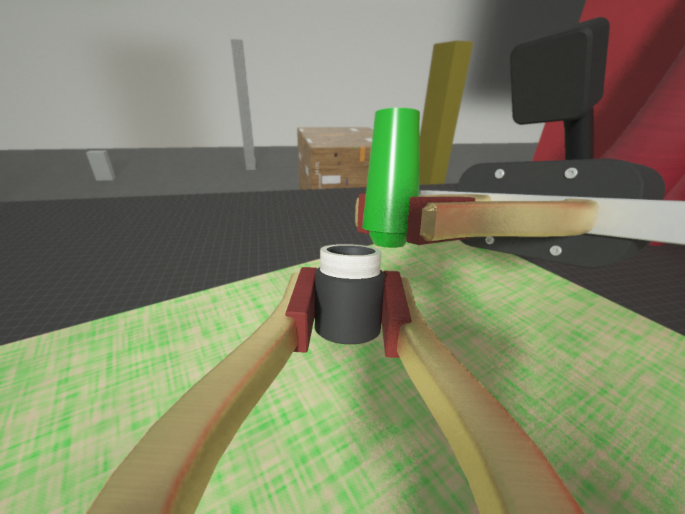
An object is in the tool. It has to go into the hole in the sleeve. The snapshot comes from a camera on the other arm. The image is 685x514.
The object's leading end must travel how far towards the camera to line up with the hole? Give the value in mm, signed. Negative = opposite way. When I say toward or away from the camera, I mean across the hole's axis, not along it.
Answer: +10

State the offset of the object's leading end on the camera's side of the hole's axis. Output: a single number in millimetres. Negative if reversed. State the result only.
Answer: -10

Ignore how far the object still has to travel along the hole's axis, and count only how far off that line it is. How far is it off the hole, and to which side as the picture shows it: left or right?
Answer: 13 mm to the right

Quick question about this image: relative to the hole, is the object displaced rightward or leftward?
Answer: It's displaced rightward.
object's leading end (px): [389, 244]
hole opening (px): [351, 250]
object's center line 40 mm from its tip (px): [396, 121]
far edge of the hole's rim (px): [352, 245]
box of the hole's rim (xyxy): [328, 245, 373, 254]
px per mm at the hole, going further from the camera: 0.6
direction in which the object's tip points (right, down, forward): [-0.02, 0.97, 0.24]
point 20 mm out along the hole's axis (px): [353, 186]
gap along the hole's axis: 1 mm
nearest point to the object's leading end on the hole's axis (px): [351, 248]
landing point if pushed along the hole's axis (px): [388, 246]
